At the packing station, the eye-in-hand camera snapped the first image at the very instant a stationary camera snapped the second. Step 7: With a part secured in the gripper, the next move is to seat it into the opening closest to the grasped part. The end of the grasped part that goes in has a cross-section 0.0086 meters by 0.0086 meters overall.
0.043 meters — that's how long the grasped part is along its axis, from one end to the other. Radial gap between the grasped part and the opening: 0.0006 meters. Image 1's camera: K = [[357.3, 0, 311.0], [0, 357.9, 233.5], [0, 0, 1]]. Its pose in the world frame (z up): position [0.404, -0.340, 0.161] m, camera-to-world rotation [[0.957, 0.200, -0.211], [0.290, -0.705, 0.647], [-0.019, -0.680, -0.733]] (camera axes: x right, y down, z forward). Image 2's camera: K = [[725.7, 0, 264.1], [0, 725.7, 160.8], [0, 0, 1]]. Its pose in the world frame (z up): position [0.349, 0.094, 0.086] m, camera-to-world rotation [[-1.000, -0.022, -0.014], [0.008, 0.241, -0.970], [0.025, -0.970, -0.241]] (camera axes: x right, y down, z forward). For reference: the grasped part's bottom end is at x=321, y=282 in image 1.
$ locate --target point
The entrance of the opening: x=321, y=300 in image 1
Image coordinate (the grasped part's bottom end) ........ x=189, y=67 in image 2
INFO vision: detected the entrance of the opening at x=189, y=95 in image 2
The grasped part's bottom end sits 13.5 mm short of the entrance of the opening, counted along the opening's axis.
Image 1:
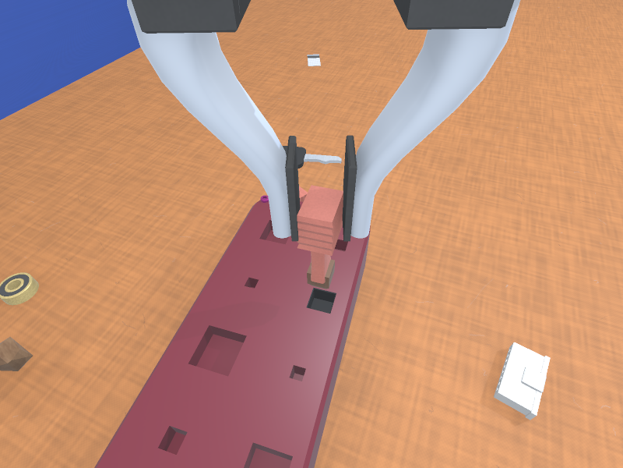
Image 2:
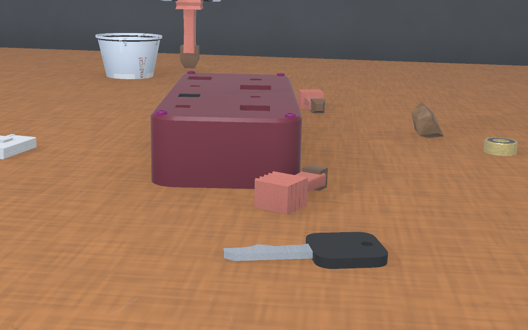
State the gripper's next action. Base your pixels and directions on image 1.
It's lined up and straight, so push it straight in.
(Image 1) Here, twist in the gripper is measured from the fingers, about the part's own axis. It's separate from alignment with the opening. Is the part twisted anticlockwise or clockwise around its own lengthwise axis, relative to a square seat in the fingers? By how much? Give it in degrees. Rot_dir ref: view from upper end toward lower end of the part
16 degrees clockwise
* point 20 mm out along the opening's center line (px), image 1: x=321, y=271
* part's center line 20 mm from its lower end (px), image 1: x=321, y=250
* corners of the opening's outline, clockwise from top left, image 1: x=313, y=288, x=335, y=293, x=329, y=312, x=307, y=307
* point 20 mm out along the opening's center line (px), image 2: x=189, y=54
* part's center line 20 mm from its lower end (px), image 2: x=189, y=26
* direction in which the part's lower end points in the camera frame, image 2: [-0.02, 0.97, 0.24]
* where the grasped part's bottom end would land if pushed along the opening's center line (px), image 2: x=189, y=95
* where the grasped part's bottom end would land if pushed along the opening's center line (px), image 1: x=321, y=301
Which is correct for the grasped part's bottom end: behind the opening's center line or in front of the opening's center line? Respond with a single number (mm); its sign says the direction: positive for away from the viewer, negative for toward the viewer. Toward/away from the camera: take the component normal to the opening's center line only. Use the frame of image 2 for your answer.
0.5
